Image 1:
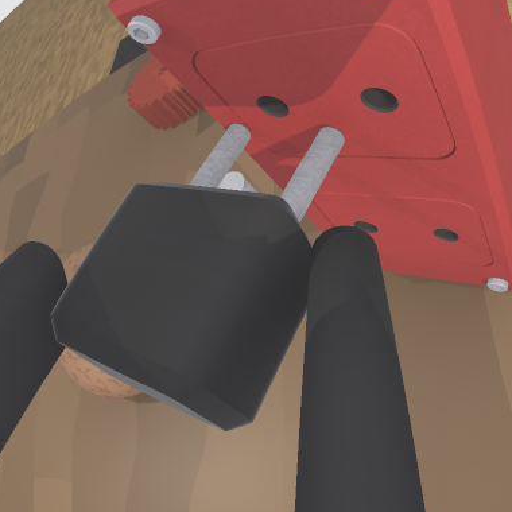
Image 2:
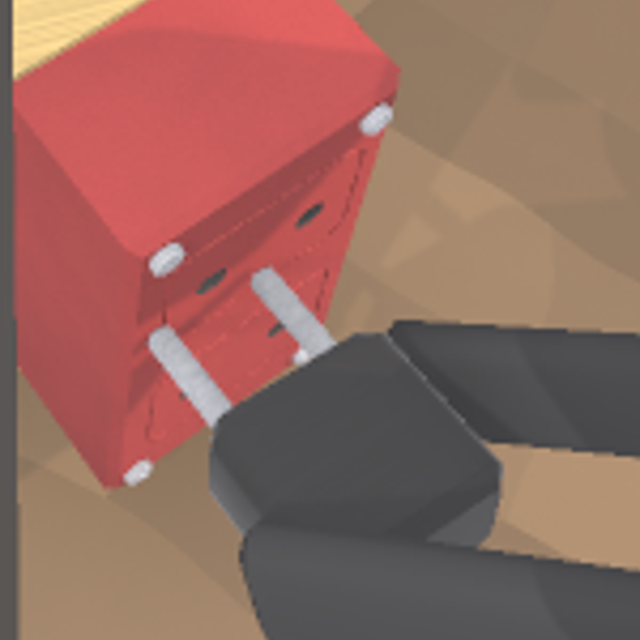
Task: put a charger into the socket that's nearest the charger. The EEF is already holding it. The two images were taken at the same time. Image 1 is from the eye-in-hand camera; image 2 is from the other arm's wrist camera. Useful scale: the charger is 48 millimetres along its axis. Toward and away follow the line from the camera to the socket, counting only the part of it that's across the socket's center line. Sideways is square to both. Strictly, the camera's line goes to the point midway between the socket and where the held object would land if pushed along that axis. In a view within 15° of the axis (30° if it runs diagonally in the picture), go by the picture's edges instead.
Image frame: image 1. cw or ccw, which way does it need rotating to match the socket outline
ccw
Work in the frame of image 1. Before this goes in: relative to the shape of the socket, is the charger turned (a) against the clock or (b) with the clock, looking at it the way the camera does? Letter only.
b
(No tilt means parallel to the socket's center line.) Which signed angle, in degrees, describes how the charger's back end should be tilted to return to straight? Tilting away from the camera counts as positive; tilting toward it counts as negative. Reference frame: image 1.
+6°
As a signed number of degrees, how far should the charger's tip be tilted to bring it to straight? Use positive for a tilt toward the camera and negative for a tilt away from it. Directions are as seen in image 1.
+6°
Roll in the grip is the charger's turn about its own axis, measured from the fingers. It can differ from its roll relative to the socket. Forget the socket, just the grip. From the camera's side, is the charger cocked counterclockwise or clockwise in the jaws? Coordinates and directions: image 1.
counterclockwise
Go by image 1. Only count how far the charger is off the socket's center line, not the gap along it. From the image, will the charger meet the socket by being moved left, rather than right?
No
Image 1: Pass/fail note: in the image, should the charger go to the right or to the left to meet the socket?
To the right
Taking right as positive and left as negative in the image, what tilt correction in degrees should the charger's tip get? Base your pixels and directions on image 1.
-8°
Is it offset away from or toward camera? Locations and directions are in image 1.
Away
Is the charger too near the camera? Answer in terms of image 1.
No
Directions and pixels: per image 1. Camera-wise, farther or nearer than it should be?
Farther
